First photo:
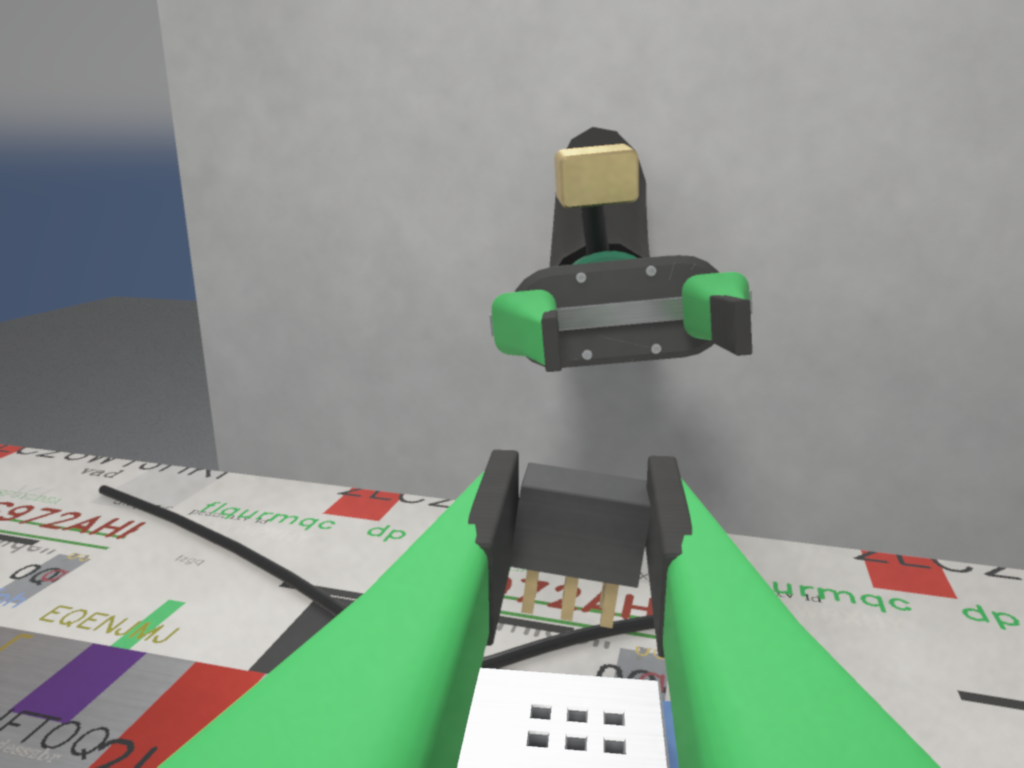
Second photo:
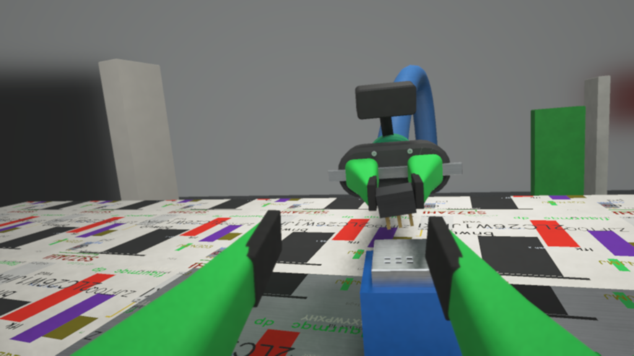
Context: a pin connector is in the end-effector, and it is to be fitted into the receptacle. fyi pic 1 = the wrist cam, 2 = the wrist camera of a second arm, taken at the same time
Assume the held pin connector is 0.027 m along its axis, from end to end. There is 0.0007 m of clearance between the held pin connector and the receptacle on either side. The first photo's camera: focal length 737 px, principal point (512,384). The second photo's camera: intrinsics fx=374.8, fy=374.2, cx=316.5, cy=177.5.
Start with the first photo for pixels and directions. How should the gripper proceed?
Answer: Swing the pin connector's top 7 degrees to the left and 8 degrees toward the viewer, pivoting on its lower end. Move the pin connector 3 mm to the right and 3 mm toward the viewer. Then push it straight in.

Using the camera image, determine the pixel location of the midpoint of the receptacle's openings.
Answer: (576,728)

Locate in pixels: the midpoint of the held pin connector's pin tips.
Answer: (567,608)

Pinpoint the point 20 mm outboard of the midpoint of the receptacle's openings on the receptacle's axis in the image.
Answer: (578,648)

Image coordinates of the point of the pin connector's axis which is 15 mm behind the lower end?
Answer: (577,540)

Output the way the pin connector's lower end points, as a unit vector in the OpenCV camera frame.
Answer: [-0.13, 0.98, 0.17]

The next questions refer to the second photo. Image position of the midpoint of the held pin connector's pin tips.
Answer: (400,224)

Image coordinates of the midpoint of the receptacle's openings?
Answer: (398,260)

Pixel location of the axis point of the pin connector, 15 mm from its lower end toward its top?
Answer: (396,205)

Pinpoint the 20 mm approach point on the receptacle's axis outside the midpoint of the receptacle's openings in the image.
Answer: (396,233)

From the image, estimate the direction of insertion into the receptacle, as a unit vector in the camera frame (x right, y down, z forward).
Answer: [0.09, 0.99, 0.15]

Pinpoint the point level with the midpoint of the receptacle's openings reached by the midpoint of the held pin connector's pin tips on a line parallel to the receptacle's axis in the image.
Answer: (402,261)

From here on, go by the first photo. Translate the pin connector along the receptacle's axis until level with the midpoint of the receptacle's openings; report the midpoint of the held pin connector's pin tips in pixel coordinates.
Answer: (565,717)
